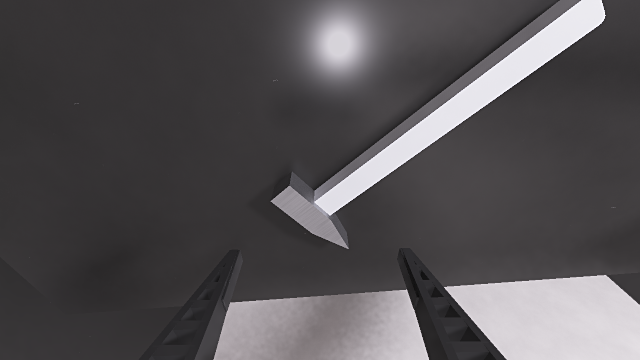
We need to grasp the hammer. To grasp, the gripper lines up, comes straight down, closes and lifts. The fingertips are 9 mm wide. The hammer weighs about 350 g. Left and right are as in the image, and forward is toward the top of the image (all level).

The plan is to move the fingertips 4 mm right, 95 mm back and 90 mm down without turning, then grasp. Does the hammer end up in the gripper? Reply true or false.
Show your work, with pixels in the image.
Open fingertips: [282, 250] and [363, 249]
Their height above the table: 15 mm
Way in: clear.
Between the pads: nothing. They close 6 mm to the side of it.
Answer: false

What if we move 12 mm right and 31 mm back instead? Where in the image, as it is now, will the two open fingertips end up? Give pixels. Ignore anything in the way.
[270, 291] and [409, 290]

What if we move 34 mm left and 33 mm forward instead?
[155, 205] and [335, 203]

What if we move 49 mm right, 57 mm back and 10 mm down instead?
[331, 300] and [452, 299]

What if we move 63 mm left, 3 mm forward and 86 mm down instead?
[189, 168] and [291, 167]

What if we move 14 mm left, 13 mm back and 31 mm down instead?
[235, 232] and [361, 230]

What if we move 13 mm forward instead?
[237, 237] and [402, 235]

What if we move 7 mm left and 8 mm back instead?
[230, 266] and [381, 264]

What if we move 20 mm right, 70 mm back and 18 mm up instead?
[285, 356] and [419, 354]
